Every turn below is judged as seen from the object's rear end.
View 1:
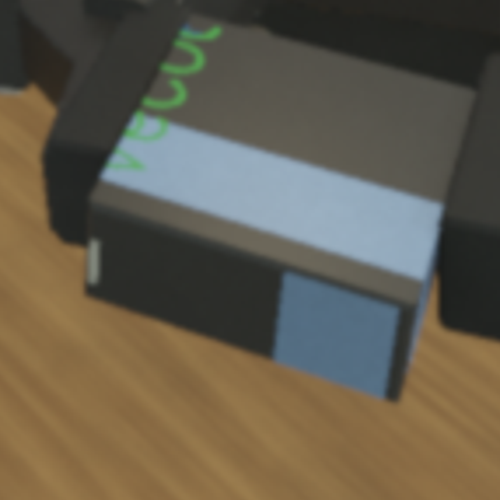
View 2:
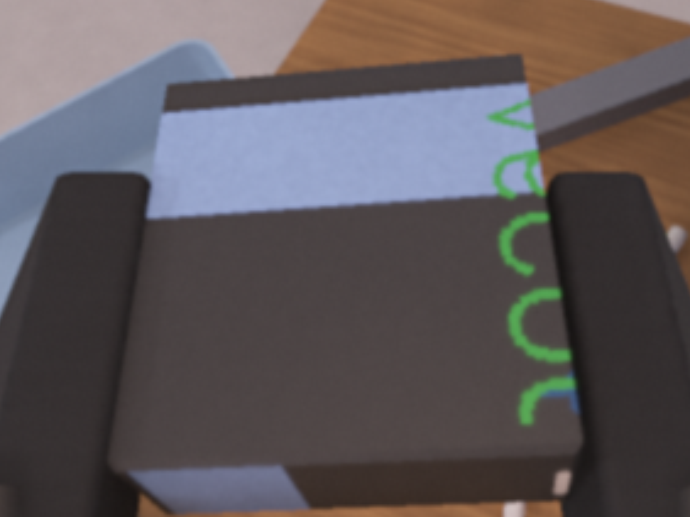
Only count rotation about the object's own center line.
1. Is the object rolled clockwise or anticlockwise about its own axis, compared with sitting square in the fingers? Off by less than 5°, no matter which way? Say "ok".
anticlockwise

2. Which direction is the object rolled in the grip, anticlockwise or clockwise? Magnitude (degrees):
anticlockwise, 8°
